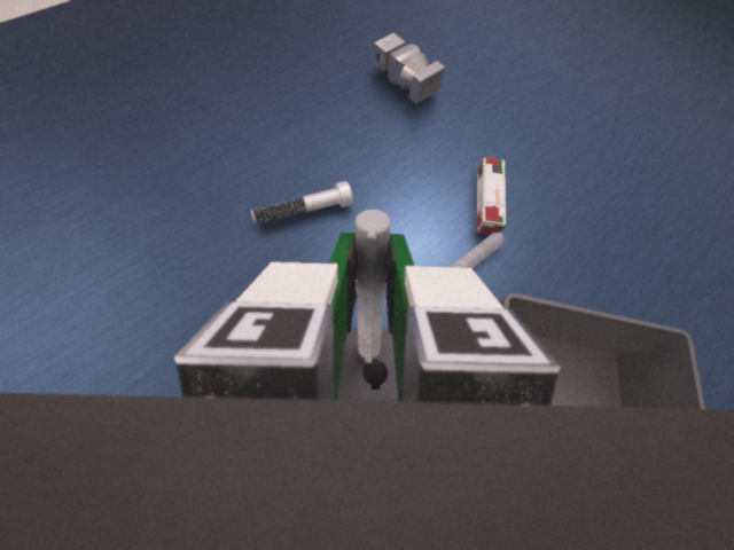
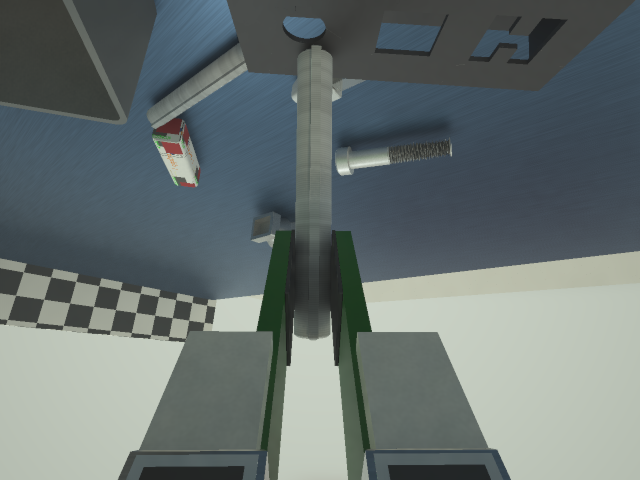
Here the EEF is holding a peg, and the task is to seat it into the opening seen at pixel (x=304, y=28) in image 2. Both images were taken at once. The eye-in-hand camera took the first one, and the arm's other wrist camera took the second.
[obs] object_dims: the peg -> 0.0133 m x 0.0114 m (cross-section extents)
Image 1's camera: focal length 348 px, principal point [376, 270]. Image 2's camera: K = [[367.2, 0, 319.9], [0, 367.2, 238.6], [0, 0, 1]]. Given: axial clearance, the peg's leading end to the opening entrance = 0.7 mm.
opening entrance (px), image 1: [375, 372]
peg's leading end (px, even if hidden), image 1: [369, 349]
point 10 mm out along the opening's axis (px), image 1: [377, 366]
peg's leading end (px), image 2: [315, 57]
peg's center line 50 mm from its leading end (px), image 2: [313, 208]
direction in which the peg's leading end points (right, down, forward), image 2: [0.01, -1.00, 0.06]
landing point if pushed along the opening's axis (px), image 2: [315, 55]
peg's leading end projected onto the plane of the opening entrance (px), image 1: [369, 349]

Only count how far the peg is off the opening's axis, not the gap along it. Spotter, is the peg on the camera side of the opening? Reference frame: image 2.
No

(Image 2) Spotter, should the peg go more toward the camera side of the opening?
Yes

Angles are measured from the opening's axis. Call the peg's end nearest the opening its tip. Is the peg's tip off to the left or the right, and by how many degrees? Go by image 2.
The left, 4°

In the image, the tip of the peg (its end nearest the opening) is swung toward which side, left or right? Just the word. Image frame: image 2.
left

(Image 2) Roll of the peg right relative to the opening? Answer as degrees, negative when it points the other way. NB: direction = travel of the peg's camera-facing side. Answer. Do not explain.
+4

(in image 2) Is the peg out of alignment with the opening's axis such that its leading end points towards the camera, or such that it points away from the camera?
towards

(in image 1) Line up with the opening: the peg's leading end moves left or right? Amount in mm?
right, 6 mm

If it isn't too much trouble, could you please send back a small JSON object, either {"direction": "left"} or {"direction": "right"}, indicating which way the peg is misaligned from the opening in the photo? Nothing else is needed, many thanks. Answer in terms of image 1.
{"direction": "left"}

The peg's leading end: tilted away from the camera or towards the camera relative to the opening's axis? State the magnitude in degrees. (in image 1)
towards, 5°

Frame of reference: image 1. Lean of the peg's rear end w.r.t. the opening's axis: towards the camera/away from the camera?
away
